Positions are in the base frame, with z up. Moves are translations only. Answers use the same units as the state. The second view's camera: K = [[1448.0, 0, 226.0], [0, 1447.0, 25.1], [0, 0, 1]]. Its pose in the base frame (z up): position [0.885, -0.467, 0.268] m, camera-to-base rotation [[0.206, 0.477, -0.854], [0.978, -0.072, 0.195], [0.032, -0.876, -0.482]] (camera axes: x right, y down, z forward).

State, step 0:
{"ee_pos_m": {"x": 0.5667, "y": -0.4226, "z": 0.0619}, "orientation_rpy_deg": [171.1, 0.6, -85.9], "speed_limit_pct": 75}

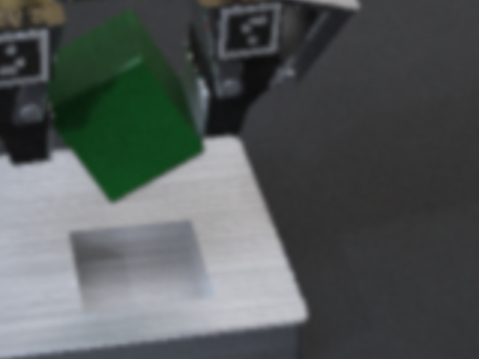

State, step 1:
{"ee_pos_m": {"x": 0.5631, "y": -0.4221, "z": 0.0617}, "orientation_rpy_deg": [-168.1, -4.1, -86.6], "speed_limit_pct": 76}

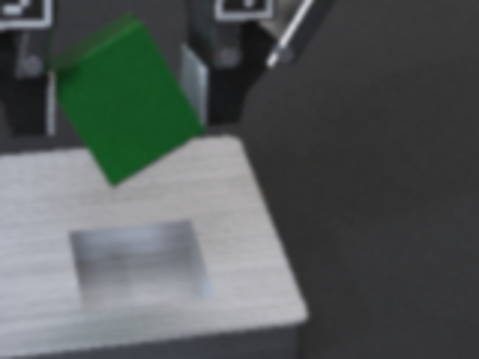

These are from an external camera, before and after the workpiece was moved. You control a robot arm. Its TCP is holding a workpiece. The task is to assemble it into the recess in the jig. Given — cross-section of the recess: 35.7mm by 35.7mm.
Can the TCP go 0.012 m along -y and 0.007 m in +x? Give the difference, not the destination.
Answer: {"x": 0.0070, "y": -0.0120, "z": 0.0000}
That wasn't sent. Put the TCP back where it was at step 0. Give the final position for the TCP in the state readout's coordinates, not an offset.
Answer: {"x": 0.5667, "y": -0.4226, "z": 0.0619}
